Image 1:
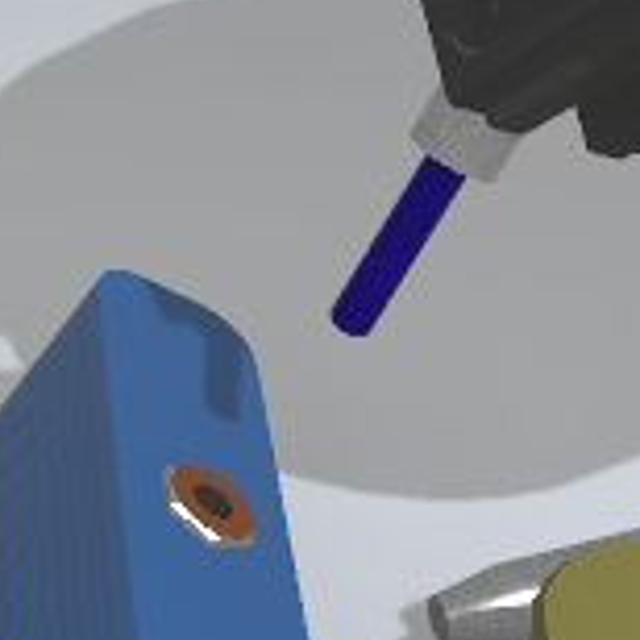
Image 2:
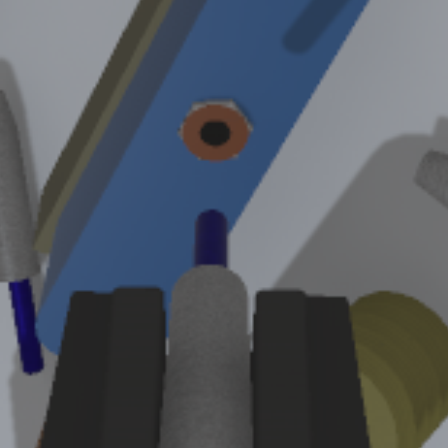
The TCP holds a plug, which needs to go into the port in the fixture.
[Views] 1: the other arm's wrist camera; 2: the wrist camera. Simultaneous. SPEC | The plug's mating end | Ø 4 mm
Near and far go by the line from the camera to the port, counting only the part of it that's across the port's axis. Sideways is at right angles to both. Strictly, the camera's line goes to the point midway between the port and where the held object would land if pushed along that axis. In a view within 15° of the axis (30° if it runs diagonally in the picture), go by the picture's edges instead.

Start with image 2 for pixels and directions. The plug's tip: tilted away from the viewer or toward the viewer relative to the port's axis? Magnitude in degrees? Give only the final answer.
away, 10.1°
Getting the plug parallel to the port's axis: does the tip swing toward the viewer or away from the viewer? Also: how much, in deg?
toward, 10.1°
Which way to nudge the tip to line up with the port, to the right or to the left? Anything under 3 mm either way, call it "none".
none
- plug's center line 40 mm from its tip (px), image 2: (206, 426)
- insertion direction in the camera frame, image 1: [-0.51, 0.67, 0.53]
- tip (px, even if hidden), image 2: (211, 222)
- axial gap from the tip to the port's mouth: 22 mm
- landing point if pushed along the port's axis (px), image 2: (213, 126)
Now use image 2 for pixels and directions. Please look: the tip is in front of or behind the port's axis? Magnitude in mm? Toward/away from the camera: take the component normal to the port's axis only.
in front, 1 mm
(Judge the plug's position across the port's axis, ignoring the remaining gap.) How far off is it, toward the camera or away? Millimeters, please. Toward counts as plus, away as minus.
+1 mm
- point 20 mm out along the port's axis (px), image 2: (213, 221)
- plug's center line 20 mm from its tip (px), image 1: (465, 135)
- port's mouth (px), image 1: (213, 501)
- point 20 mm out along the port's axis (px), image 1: (342, 351)
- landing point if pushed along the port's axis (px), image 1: (206, 492)
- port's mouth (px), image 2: (215, 133)
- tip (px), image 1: (346, 328)
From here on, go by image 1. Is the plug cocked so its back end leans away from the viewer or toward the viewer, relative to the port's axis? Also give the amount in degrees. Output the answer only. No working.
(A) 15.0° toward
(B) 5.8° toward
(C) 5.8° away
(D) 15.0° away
C
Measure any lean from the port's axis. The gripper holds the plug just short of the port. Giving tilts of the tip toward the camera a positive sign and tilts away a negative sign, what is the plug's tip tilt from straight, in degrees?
+5.8°
